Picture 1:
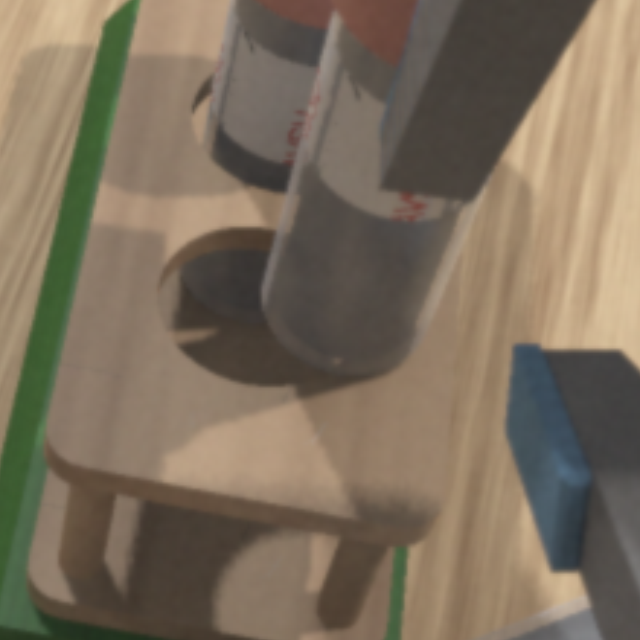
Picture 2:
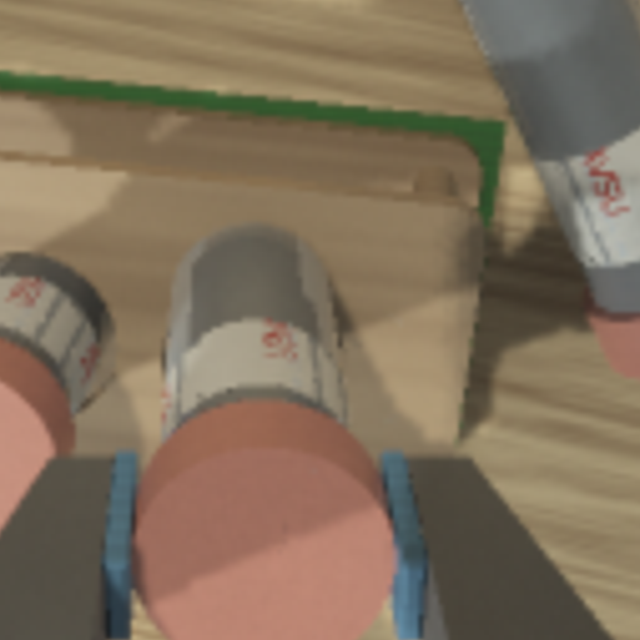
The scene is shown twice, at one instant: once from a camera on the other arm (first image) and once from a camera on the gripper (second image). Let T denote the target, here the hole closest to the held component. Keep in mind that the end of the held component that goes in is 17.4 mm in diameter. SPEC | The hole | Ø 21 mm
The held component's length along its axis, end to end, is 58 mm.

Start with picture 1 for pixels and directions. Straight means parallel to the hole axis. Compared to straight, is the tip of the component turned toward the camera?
No

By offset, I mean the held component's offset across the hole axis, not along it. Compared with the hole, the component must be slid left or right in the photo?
Left
